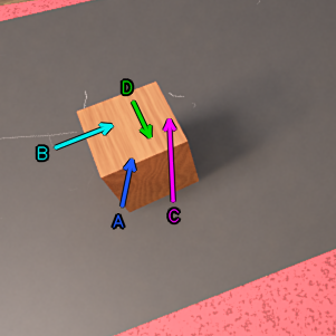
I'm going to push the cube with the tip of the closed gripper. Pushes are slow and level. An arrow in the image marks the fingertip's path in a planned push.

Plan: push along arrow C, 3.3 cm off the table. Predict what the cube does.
It slides, and turns counterclockwise by about 35° (seen from above).

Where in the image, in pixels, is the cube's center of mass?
(142, 148)

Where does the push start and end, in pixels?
From (173, 200) to (169, 120)
